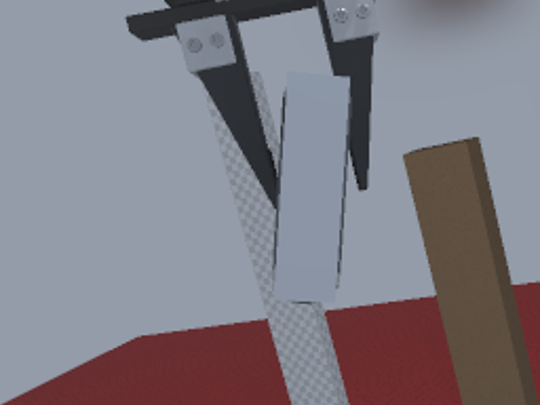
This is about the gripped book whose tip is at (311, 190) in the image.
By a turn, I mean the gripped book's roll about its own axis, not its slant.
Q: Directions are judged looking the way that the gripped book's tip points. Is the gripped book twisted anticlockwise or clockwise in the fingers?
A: Anticlockwise
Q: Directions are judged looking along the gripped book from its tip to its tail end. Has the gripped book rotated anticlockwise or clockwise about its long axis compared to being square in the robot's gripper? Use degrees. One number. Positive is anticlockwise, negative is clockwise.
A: -17
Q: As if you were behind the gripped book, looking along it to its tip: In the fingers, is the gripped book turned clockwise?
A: No
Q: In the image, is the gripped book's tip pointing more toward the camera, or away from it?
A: Toward
